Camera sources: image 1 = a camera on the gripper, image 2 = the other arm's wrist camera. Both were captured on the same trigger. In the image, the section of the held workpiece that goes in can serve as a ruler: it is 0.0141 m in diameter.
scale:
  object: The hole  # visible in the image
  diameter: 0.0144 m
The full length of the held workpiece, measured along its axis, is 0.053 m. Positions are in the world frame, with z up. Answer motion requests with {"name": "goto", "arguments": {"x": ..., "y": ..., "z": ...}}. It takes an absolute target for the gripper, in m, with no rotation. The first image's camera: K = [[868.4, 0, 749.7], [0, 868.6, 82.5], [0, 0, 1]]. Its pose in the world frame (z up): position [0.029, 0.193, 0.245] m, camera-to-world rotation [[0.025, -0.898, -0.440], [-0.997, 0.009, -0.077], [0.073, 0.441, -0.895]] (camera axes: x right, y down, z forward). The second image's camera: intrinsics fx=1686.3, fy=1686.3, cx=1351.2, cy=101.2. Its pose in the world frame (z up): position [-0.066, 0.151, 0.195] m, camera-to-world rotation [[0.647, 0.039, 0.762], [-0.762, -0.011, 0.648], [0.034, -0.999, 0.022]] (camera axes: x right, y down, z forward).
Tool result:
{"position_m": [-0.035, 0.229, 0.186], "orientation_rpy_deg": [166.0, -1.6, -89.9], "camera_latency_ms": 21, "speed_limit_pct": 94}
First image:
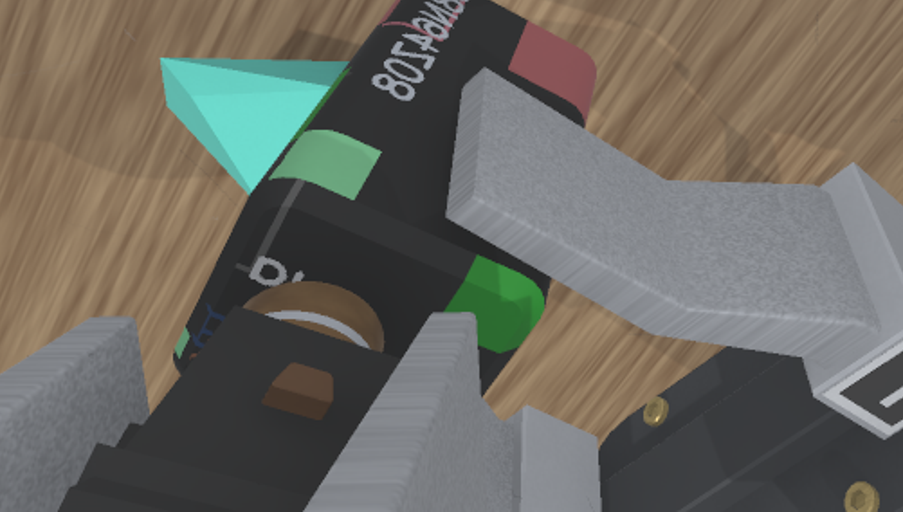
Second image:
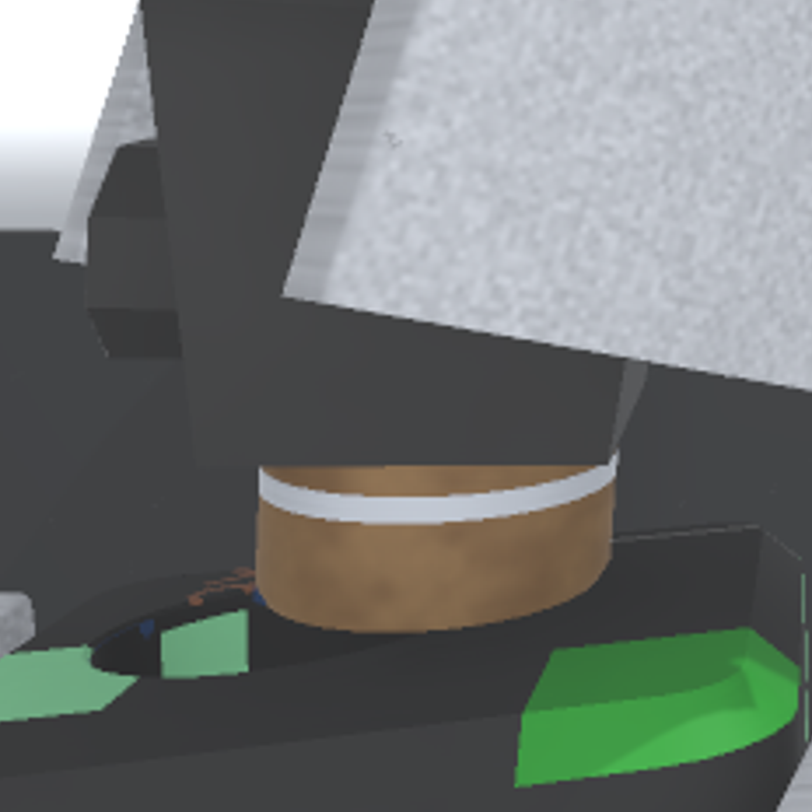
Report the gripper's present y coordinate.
0.229 m
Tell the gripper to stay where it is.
{"name": "goto", "arguments": {"x": -0.035, "y": 0.229, "z": 0.186}}
